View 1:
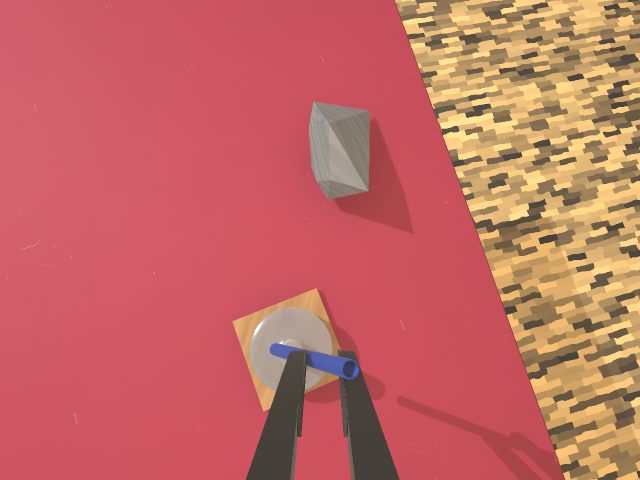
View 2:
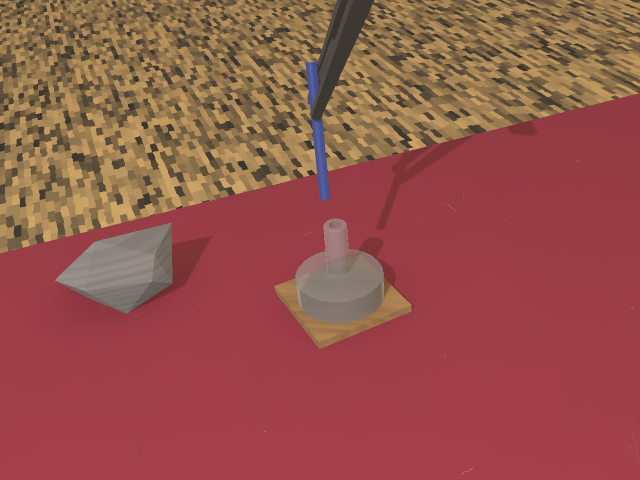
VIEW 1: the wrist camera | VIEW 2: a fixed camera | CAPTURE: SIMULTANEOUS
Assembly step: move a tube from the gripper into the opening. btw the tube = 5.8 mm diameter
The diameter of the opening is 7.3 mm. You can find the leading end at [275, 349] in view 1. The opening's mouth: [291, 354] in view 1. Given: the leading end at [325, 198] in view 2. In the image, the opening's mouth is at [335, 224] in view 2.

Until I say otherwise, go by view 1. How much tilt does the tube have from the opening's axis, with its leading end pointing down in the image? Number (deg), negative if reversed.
0
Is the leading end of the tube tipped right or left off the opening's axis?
left
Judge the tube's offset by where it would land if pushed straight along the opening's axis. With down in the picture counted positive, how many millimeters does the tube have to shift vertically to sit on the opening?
5 mm
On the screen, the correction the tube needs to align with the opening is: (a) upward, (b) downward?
(b) downward
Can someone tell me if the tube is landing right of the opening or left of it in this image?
It's landing left of it.
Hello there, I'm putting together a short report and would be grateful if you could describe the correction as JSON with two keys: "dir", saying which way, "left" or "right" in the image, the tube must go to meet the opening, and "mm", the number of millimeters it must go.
{"dir": "right", "mm": 8}
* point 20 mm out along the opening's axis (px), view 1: [292, 359]
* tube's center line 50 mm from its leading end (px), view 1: [319, 361]
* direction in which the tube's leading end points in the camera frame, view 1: [-0.42, 0.19, 0.89]
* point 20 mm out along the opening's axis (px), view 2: [332, 194]
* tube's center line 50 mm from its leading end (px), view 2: [315, 105]
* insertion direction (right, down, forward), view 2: [0.08, 0.83, 0.56]
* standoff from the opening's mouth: 23 mm
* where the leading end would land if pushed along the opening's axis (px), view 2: [328, 233]
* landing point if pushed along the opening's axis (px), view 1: [276, 345]
